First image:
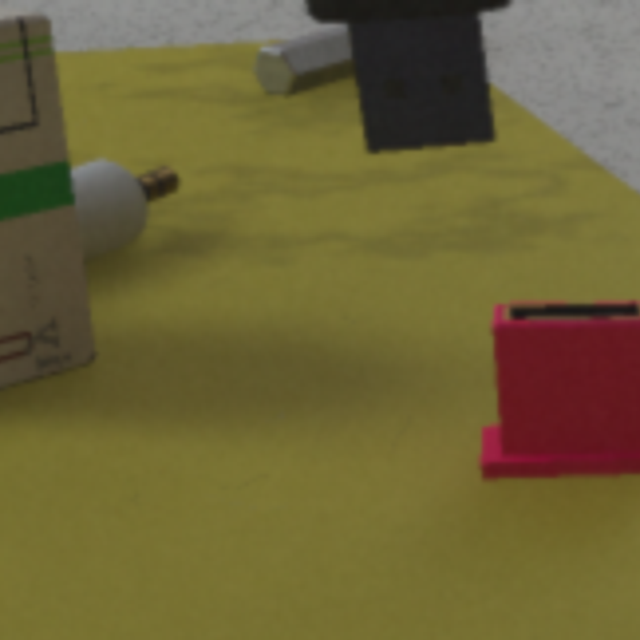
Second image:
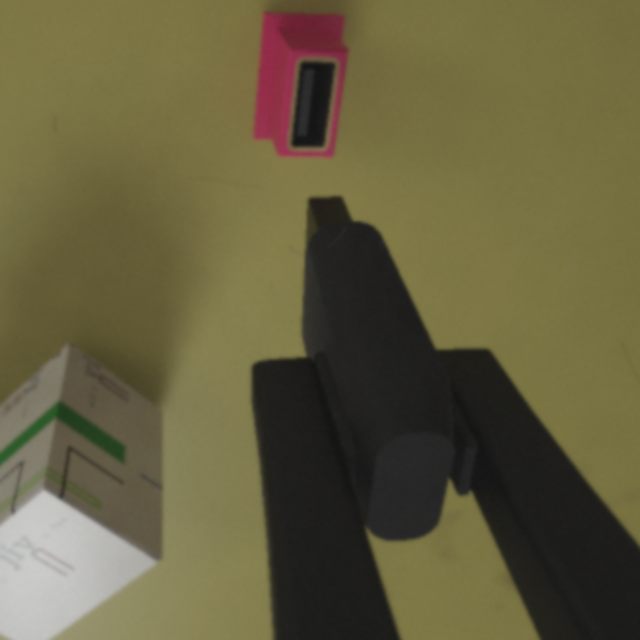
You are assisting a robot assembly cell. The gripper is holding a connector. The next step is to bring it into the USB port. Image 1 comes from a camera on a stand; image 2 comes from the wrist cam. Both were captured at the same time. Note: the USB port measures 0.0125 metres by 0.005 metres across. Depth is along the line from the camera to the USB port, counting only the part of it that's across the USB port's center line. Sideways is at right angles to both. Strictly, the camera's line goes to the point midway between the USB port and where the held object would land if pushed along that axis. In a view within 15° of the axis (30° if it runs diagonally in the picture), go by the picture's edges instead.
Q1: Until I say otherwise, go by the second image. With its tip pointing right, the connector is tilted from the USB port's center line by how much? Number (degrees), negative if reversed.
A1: 2

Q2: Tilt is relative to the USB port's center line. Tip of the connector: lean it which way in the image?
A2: Left

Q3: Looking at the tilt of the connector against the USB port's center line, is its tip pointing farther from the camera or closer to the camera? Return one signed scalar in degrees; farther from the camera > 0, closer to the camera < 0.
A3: -3

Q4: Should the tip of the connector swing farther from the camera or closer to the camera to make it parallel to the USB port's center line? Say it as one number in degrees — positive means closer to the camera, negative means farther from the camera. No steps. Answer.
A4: -3

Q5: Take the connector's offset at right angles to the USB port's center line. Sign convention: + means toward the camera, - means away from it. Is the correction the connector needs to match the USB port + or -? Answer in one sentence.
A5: The correction is +.

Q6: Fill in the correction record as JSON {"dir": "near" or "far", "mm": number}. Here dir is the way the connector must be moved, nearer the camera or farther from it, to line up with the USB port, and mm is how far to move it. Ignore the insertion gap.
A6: {"dir": "near", "mm": 11}

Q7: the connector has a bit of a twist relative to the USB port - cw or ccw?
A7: ccw

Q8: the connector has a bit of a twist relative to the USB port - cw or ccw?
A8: ccw

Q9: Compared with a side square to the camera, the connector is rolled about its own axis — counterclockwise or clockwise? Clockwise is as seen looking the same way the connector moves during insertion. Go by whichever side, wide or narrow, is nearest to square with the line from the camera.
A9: clockwise

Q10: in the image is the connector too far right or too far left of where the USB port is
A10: too far left

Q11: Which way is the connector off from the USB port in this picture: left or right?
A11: left
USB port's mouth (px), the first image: (574, 311)
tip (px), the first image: (430, 144)
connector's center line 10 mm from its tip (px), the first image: (415, 34)
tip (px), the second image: (322, 236)
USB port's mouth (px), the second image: (312, 105)
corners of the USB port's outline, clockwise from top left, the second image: (300, 60), (336, 61), (324, 147), (290, 147)
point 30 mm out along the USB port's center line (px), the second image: (363, 192)
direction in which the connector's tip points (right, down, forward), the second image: [-0.01, -0.54, 0.84]
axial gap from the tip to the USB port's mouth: 16 mm
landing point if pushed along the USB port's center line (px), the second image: (301, 186)
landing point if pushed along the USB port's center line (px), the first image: (444, 314)

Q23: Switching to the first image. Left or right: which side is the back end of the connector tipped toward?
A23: Left

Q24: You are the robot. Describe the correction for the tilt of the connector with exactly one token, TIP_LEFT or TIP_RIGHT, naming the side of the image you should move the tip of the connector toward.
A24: TIP_LEFT
